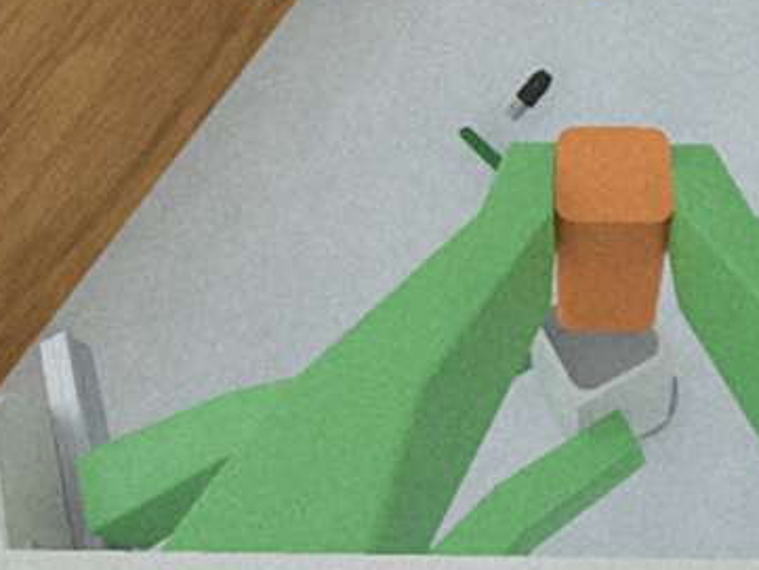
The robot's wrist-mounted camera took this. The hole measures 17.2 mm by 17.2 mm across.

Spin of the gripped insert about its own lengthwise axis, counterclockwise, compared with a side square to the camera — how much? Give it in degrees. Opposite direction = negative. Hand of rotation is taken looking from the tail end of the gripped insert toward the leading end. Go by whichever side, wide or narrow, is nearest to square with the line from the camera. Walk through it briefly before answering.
Across its leading end, its midline runs from (557, 285) to (654, 286)
Square to the camera, that would run from (557, 282) to (654, 289)
So it's rolled about 4° counterclockwise
So: +4
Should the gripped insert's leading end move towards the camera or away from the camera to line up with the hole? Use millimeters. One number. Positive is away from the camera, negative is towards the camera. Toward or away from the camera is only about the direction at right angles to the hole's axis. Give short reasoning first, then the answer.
Leading end at (606, 285), hole at (599, 331)
Gap along the axis ≈ 11.7 mm
Pushed straight in, it lands at (606, 316)
Its miss has a component of 15.1 px away from the camera
Scale that way ≈ 5.33 px/mm
Offset = 15.1 / 5.33 = 2.8 mm
So: -2.8
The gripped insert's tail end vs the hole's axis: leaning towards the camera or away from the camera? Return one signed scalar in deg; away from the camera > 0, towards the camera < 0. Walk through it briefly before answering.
If it were straight, the gripped insert would be seen about 27° from end-on
It's seen about 28° from end-on
Its tail end leans 28 - 27 = 1° away from the camera, so its leading end points towards the camera
So: +1
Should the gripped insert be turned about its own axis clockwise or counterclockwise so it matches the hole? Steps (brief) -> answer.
Across its leading end, its midline runs from (557, 285) to (654, 286)
Matched to the hole, that would run from (563, 307) to (647, 265)
So it's rolled about 29° clockwise
So: Counterclockwise
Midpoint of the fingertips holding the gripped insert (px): (610, 185)
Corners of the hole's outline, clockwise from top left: (533, 314), (617, 271), (667, 349), (580, 397)
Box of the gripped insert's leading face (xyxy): [556, 242, 657, 332]
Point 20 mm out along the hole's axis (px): (598, 277)
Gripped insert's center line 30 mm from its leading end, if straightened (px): (606, 188)
